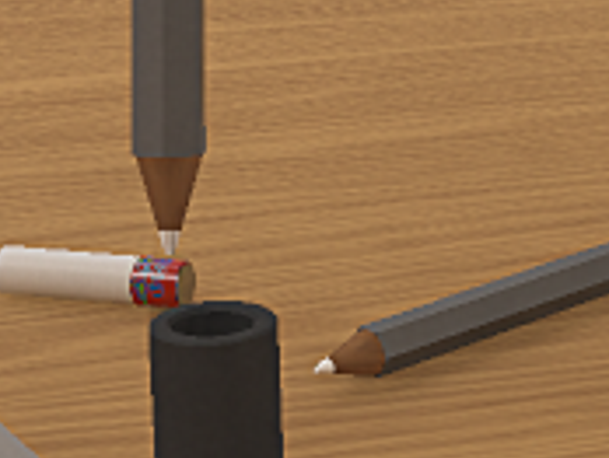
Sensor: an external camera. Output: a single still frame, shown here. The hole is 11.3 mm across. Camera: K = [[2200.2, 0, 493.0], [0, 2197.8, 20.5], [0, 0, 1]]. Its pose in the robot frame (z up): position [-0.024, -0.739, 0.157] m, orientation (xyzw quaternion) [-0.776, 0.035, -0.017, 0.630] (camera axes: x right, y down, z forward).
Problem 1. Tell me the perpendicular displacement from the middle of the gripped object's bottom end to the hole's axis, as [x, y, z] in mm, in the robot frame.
[5.7, -4.2, 0.0]
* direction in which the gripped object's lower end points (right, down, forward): [0.00, 1.00, 0.02]
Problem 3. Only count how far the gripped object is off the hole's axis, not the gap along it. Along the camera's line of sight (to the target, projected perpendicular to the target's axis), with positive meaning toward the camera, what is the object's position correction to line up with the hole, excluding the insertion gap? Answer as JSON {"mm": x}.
{"mm": 5}
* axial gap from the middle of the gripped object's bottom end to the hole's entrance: 8 mm
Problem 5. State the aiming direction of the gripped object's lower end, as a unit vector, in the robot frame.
[-0.03, -0.18, -0.98]
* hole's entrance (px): [213, 320]
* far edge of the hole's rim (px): [212, 307]
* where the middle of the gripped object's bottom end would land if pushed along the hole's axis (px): [172, 312]
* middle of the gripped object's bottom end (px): [169, 255]
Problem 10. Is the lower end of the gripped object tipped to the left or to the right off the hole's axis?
left
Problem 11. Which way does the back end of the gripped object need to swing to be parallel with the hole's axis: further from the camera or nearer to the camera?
nearer
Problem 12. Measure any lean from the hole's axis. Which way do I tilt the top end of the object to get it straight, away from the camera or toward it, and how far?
Toward the camera, 10 degrees
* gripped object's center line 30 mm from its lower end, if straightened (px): [159, 40]
